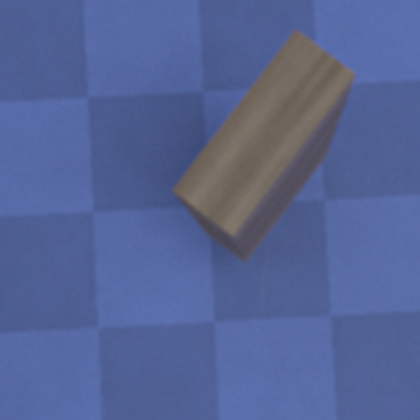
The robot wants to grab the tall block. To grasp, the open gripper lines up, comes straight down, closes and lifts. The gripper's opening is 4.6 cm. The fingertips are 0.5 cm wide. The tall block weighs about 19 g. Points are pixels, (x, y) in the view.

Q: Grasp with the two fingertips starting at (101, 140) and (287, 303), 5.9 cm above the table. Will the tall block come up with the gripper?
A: Yes
